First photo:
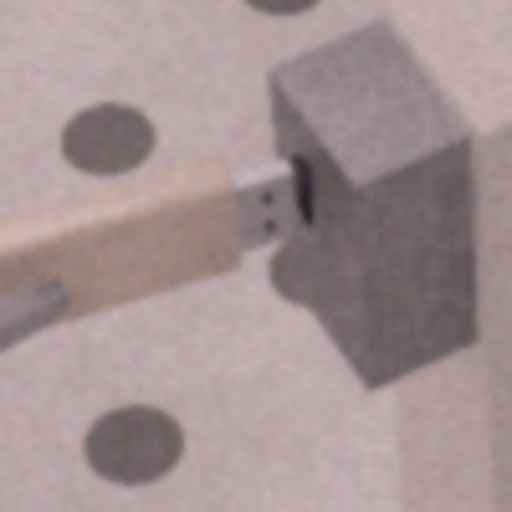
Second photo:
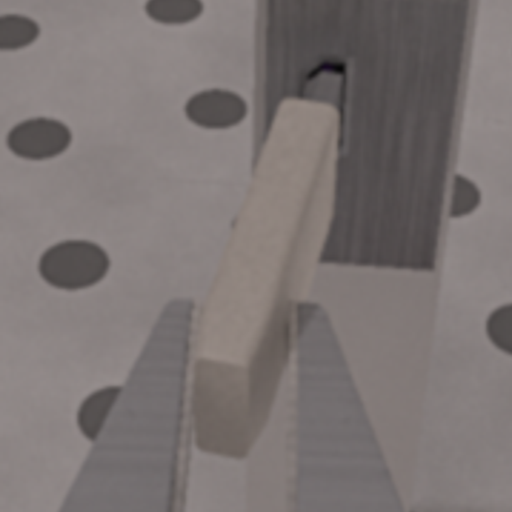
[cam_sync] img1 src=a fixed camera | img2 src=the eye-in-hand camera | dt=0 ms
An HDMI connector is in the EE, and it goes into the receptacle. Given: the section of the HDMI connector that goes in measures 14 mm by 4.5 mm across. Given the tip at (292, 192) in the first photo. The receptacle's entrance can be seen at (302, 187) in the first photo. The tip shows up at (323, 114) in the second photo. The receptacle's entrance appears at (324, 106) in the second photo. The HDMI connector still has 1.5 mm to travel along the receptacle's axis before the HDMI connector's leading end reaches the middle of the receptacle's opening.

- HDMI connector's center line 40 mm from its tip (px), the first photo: (16, 275)
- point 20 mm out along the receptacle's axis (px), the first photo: (174, 245)
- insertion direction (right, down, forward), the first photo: [0.84, -0.42, 0.34]
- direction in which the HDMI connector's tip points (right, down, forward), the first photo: [0.91, -0.30, 0.27]
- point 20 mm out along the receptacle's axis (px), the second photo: (315, 211)
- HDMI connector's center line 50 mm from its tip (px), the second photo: (222, 406)
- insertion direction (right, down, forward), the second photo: [0.08, -0.66, 0.75]
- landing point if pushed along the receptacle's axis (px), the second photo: (324, 106)
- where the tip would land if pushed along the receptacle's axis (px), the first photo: (301, 187)
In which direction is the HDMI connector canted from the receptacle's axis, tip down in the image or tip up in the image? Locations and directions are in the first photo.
down
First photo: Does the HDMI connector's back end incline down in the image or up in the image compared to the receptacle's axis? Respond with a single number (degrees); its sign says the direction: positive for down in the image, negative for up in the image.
-7
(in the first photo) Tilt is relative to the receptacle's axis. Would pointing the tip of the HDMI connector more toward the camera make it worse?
Yes
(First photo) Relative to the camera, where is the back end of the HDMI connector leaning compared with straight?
Away from the camera
